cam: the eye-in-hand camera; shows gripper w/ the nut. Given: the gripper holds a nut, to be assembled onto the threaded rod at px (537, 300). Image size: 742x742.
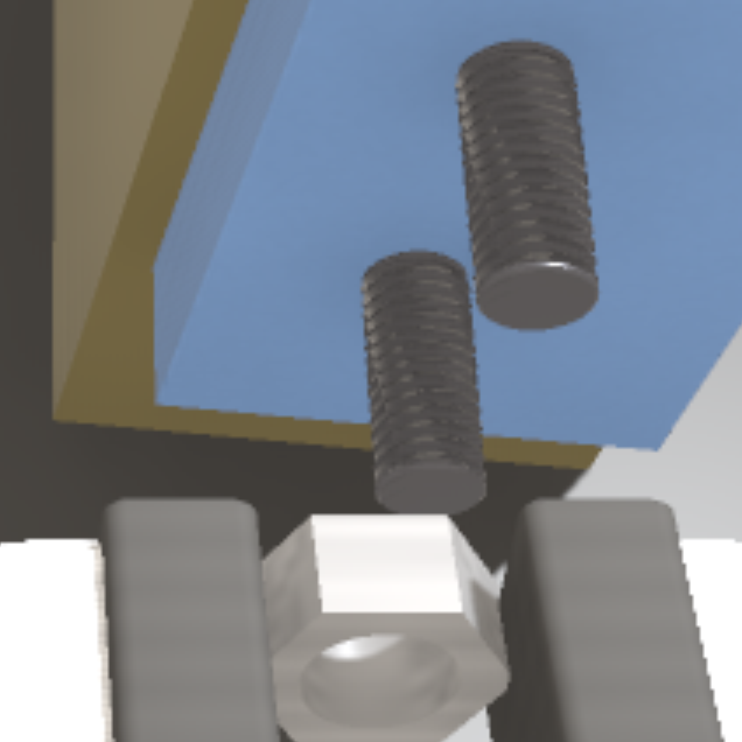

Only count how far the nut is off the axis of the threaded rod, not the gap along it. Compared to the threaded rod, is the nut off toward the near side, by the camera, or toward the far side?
Toward the near side, 9.7 mm.
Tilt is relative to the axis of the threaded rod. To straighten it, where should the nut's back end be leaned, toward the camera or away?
It should be leaned away from the camera.
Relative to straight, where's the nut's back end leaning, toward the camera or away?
It's leaning toward the camera.
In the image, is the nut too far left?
Yes
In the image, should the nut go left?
No
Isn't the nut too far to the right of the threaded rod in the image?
No
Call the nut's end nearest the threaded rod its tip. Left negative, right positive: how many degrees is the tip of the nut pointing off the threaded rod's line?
-4°
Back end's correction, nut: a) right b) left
b
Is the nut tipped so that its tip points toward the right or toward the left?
Its tip points toward the left.
